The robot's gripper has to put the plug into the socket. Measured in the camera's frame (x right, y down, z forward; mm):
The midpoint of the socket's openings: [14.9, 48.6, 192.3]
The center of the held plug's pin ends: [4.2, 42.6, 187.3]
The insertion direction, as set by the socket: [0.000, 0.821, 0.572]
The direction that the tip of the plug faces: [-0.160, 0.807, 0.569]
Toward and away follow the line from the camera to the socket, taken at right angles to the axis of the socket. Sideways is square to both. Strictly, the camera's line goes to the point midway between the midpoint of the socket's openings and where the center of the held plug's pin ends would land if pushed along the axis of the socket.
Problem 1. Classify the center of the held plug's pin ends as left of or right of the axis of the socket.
left

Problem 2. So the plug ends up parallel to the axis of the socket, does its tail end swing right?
no

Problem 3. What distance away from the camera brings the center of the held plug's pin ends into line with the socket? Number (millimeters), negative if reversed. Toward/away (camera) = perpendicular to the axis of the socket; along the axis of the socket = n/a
1.5
